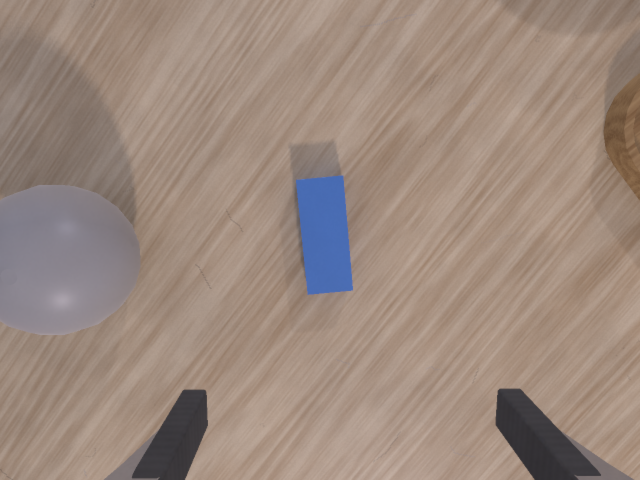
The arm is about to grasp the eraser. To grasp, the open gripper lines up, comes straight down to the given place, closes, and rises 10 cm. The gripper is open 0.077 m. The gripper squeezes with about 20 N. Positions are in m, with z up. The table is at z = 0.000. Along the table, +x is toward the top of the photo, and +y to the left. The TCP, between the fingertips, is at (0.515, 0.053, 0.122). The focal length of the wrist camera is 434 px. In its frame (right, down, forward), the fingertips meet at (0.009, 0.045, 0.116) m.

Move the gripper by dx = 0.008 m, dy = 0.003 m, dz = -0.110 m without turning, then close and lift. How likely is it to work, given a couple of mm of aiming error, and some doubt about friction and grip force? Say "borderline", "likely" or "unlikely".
borderline

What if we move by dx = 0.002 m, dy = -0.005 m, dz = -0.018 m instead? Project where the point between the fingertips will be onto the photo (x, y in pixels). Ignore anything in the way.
(363, 370)

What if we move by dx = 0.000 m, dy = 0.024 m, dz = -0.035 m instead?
(273, 354)

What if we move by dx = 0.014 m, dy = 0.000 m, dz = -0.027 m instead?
(345, 322)

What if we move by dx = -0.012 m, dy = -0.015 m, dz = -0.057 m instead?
(378, 360)
